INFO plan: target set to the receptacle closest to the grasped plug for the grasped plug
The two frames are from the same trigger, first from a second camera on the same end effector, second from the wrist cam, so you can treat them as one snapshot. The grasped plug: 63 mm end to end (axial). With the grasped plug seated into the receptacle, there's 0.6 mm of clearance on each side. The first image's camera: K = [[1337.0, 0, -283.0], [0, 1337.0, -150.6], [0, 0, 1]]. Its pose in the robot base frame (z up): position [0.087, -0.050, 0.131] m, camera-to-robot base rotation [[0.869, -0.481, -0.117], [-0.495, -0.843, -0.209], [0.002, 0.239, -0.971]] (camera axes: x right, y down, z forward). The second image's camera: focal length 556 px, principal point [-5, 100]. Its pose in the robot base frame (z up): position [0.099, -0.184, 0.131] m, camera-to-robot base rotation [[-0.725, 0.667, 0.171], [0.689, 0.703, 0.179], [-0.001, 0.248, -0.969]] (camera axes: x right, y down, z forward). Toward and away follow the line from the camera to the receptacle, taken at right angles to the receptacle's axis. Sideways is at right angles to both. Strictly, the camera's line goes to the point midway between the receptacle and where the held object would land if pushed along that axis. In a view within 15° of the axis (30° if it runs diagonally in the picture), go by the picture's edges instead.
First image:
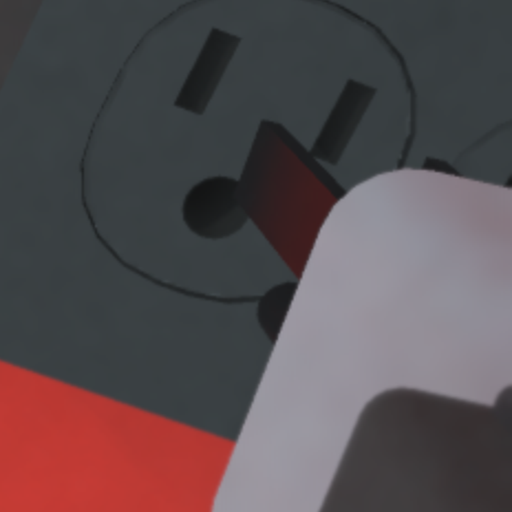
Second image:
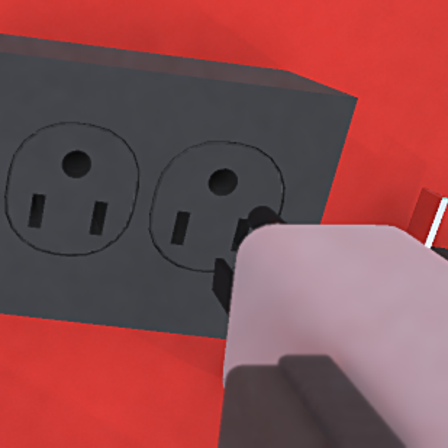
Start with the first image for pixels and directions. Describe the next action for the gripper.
Roll the grasped plug 7 degrees clockwise, as seen from its back end. Move the grasped plug 0.6 mm to the right and 1.1 mm further from the camera. Then guide it straight in.
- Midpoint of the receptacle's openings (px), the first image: [247, 149]
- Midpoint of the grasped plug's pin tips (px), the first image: [312, 237]
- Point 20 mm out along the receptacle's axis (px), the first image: [357, 278]
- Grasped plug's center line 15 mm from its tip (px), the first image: [419, 362]
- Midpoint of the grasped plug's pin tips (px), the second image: [256, 247]
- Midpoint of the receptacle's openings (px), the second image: [216, 209]
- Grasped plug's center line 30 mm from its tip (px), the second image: [361, 369]
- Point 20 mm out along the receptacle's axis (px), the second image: [262, 261]
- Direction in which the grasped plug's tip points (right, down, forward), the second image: [0.02, -0.25, 0.97]
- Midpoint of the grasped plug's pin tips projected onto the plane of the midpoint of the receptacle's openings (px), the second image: [222, 209]
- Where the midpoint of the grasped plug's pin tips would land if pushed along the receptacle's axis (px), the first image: [235, 144]
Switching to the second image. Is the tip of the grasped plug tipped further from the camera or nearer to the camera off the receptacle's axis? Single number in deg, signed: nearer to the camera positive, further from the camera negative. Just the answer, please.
-1
